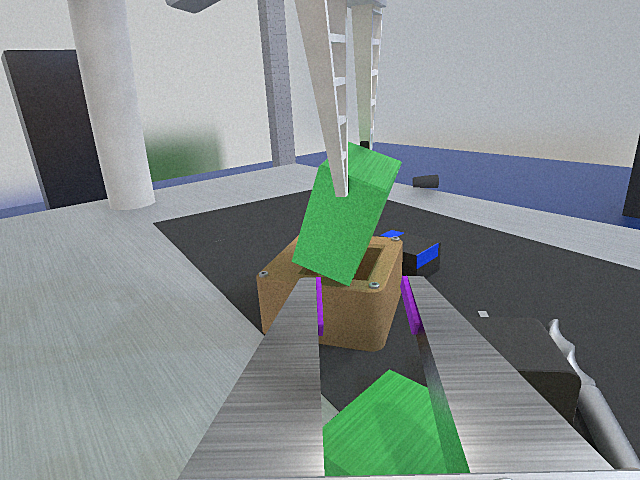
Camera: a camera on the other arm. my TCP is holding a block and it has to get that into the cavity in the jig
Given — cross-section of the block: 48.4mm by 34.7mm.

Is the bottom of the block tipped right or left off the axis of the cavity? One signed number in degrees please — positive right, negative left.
-18
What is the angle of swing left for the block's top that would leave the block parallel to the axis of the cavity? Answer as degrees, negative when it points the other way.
18
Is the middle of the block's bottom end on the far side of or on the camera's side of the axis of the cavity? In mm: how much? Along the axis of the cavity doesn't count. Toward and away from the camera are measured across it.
16.4 mm to the camera's side
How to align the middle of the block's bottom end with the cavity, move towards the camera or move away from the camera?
Away
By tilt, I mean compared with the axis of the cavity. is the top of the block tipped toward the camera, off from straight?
yes
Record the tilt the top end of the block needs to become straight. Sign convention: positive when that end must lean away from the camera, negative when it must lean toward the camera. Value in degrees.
12°
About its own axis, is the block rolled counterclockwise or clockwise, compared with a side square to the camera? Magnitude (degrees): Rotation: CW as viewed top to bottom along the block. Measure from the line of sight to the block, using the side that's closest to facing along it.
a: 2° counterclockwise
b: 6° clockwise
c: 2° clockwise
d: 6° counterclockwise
b
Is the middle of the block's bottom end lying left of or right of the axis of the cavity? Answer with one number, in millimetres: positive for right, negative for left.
-7.6
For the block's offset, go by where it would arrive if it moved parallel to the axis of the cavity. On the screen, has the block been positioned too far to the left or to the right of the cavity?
It has been positioned too far to the left.
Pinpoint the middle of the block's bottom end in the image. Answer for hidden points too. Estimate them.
[332, 254]
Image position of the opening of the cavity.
[344, 258]
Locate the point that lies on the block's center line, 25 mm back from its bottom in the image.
[344, 219]
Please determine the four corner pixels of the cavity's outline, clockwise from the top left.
[327, 241], [382, 245], [365, 279], [301, 272]
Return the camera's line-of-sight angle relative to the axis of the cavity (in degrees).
67
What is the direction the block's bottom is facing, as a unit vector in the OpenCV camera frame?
[-0.25, 0.80, 0.54]
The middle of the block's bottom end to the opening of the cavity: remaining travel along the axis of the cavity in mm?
10.0 mm
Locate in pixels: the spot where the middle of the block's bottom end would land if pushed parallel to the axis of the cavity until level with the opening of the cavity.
[332, 269]
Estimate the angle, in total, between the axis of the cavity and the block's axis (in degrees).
22
